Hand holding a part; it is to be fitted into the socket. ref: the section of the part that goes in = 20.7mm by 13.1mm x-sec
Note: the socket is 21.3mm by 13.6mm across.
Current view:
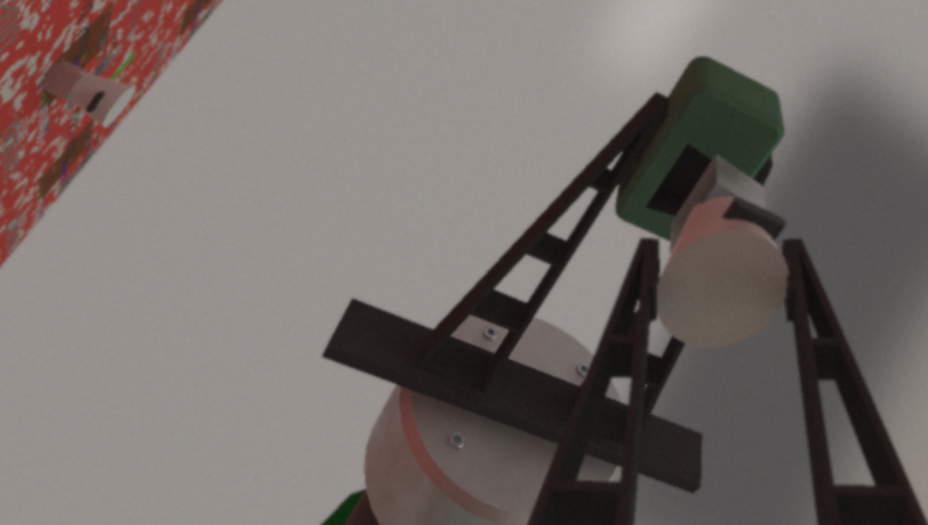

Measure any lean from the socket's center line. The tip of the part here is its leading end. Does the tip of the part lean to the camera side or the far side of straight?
It leans to the far side, by 3°.

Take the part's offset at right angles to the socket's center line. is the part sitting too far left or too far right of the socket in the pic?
too far right

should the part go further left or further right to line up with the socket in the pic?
further left

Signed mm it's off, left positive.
-6.5 mm

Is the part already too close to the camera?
Yes

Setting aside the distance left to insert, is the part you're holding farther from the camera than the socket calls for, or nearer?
Nearer

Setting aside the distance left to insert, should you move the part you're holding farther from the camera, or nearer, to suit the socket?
Farther
